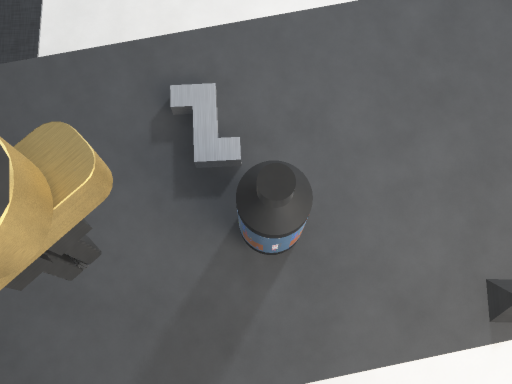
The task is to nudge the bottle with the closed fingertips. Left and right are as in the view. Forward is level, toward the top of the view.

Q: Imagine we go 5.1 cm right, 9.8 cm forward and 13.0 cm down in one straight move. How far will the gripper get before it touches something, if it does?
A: All the way
